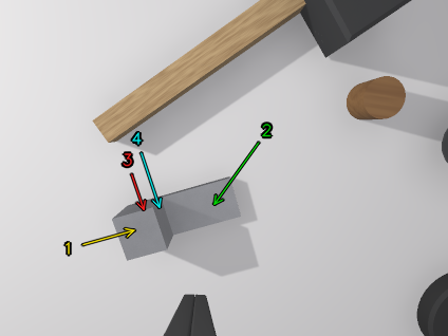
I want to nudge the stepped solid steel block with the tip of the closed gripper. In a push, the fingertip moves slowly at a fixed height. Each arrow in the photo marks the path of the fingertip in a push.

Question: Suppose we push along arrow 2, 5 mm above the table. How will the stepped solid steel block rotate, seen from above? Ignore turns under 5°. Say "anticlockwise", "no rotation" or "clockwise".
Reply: clockwise

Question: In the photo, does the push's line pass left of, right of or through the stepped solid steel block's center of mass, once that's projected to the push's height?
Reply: Right of it

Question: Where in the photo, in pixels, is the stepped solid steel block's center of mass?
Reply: (161, 220)

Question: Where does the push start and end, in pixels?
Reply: From (258, 142) to (214, 204)
